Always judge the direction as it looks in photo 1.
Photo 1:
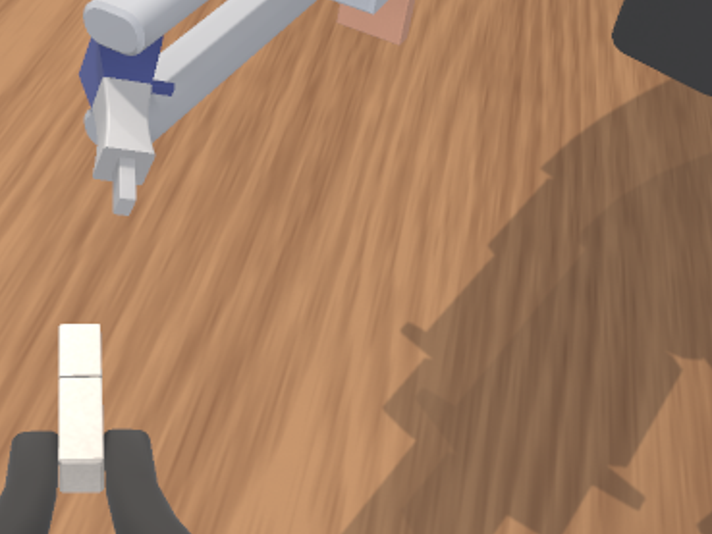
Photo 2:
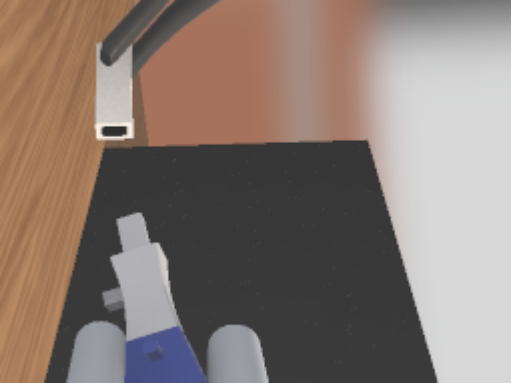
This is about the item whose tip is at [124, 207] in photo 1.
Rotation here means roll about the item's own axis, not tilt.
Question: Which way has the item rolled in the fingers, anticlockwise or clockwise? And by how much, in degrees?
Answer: 13.2° clockwise
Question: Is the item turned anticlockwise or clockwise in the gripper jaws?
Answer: Clockwise
